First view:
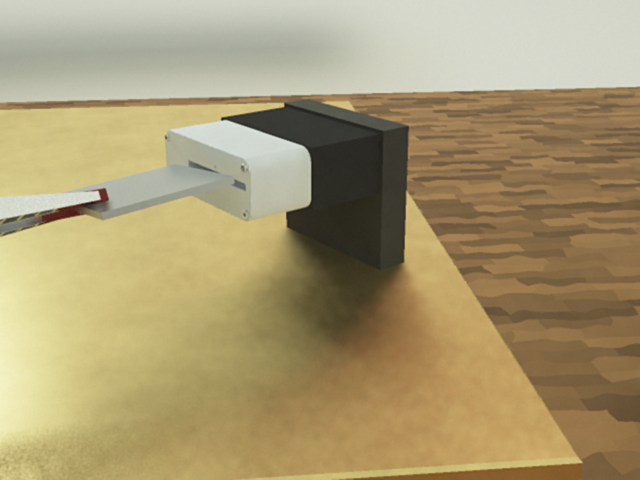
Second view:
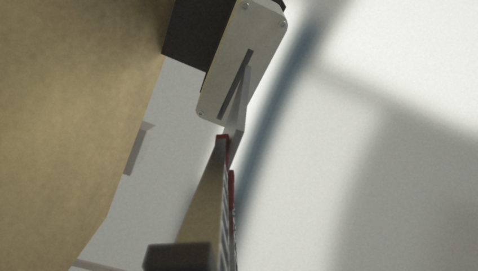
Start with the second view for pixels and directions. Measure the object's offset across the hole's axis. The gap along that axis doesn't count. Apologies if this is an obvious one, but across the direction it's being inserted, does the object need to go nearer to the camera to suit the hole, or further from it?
nearer

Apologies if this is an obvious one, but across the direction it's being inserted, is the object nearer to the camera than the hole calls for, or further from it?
further

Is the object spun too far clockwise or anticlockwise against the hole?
anticlockwise

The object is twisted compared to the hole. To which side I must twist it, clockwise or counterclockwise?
Clockwise

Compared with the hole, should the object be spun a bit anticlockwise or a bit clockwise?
clockwise

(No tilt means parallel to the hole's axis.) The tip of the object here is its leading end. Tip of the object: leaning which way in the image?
Right

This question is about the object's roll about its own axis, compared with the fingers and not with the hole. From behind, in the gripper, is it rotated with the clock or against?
with

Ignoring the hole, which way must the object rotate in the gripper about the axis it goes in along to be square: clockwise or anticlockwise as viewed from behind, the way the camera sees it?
anticlockwise

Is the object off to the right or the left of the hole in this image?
The right
